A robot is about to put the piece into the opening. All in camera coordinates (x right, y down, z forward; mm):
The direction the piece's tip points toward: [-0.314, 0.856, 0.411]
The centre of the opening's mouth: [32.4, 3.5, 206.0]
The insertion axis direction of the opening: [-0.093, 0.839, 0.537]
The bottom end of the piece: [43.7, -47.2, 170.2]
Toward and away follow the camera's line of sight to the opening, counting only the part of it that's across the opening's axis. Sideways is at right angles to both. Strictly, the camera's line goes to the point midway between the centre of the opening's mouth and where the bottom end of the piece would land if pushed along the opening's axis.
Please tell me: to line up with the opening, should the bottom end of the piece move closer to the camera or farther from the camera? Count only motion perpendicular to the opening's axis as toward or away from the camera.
Farther

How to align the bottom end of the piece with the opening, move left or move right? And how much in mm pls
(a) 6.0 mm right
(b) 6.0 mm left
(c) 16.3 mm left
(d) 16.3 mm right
b

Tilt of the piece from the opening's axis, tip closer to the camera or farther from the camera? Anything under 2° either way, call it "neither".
Closer

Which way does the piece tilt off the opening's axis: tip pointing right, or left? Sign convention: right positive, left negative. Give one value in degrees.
-10.8
